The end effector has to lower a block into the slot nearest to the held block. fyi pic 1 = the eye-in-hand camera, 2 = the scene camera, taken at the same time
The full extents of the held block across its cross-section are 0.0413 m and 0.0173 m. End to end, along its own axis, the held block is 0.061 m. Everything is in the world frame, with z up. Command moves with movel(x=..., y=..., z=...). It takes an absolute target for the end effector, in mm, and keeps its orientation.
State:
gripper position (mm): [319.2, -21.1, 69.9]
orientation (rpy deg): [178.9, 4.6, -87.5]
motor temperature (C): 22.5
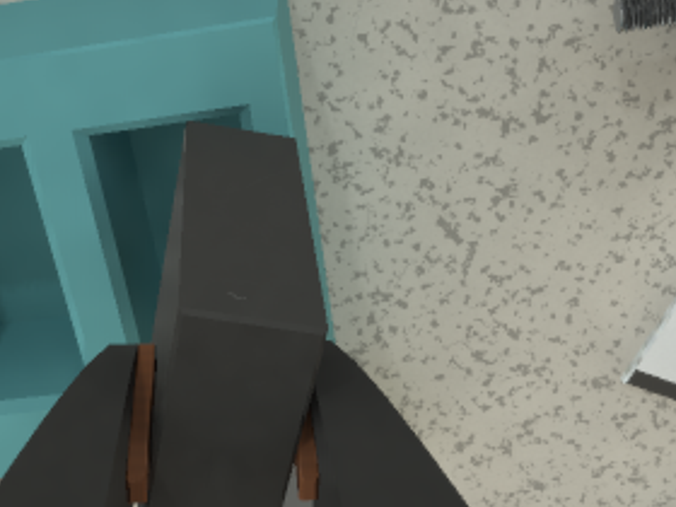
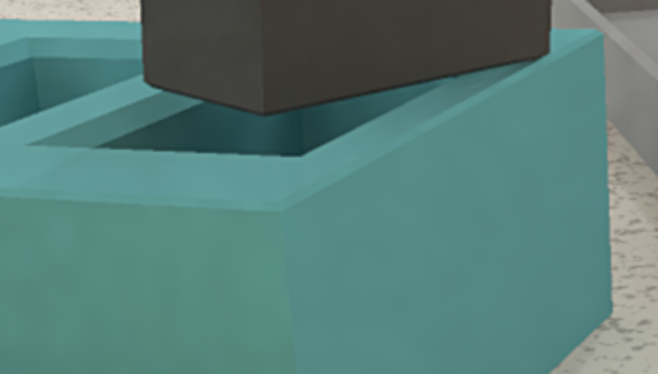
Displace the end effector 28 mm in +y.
movel(x=319.2, y=6.9, z=69.9)

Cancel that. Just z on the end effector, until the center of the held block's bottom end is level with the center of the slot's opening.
movel(x=319.2, y=-21.1, z=68.5)
